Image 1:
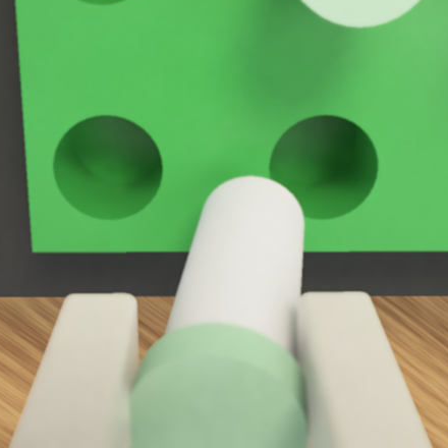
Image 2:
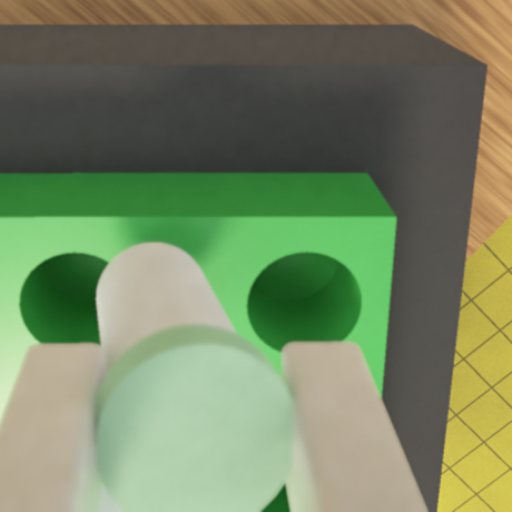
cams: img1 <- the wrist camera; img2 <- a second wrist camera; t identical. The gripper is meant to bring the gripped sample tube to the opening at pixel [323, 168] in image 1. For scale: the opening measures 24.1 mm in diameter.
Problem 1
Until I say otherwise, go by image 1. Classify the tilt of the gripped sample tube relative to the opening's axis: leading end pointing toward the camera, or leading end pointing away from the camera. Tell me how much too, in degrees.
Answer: 5 deg toward

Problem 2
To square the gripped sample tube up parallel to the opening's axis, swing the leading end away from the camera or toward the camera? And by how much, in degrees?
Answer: 5 deg away

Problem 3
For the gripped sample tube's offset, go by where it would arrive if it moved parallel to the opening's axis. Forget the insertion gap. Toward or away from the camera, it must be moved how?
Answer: Toward the camera

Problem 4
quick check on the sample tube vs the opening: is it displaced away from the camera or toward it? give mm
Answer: away from the camera, 2.8 mm

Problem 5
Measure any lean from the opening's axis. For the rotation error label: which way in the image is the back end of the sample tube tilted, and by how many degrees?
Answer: Left, 10°

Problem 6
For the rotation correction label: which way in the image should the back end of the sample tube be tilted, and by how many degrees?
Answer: Right, 10°

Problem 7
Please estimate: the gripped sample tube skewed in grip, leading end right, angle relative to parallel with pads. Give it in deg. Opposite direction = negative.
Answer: +8

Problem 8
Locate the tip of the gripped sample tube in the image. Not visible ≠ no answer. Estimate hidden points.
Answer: [252, 220]

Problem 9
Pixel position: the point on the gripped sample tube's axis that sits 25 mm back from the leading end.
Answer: [240, 287]

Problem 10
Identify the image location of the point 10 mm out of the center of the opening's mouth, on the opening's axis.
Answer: [330, 182]

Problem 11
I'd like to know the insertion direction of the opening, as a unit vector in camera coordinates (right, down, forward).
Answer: [-0.01, -0.27, 0.96]

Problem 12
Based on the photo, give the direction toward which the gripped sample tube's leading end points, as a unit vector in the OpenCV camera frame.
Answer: [0.13, -0.40, 0.91]

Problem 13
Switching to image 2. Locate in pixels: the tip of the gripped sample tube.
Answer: [151, 294]

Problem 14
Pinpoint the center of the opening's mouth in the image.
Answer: [77, 305]

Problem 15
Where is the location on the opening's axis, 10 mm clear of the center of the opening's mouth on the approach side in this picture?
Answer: [71, 328]

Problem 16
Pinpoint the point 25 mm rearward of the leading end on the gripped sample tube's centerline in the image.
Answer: [166, 340]

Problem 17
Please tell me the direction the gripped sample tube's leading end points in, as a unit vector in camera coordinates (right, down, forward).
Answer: [-0.14, -0.18, 0.97]

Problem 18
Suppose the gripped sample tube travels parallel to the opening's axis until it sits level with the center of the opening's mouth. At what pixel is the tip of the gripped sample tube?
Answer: [153, 270]

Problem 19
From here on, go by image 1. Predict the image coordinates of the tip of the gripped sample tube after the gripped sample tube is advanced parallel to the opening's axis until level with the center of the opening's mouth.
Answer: [250, 202]
